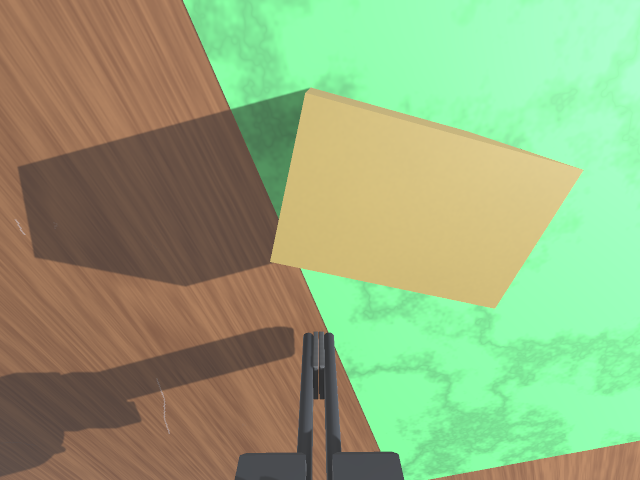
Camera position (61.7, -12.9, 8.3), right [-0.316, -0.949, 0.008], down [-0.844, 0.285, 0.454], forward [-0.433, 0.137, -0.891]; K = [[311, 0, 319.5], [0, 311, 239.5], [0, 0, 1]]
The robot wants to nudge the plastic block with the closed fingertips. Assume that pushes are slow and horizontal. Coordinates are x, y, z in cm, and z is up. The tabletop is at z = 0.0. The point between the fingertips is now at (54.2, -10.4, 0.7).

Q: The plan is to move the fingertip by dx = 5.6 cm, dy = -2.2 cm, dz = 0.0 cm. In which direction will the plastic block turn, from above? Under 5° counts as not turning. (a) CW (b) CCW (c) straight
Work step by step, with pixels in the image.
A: The push goes from (318, 347) to (331, 168).
In the image, it goes mostly up.
The center of mass is at (390, 182). Projected to the push's height, it's at (379, 167).
The push's line passes left of the center of mass.
Pushing up, left of the center of mass, turns it clockwise.
Answer: a

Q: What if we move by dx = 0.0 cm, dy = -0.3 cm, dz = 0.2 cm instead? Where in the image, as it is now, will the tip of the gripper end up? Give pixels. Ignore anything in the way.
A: (326, 349)
